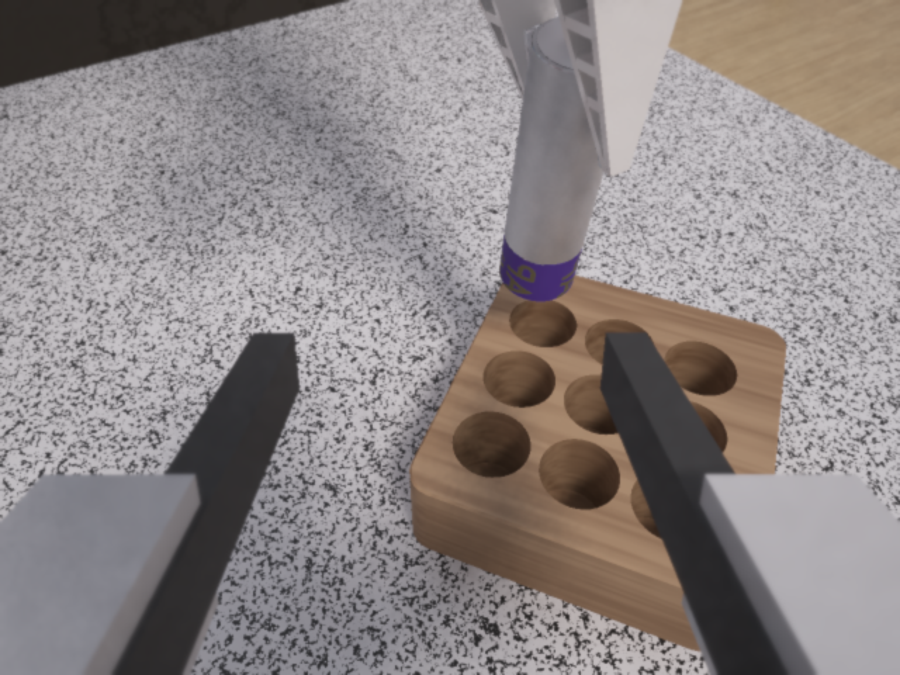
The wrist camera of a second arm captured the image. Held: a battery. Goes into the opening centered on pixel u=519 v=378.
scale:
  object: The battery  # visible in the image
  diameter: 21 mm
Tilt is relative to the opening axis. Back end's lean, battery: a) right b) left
a

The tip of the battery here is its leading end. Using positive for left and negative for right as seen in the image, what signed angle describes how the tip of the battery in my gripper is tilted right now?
2.4°

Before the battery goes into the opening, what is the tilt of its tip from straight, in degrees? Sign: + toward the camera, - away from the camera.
-6.9°

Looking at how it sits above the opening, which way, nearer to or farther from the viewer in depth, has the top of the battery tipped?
Toward the viewer

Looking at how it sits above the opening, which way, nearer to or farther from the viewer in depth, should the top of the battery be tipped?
Away from the viewer

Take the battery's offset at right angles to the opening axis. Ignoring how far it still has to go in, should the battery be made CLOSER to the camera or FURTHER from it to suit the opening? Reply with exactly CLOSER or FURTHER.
CLOSER

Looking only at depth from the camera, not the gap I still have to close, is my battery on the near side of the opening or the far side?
It's on the far side.
